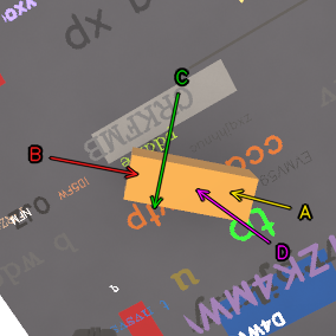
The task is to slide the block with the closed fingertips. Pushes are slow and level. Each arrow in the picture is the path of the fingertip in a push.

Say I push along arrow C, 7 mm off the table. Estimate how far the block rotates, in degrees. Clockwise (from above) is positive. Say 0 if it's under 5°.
-50
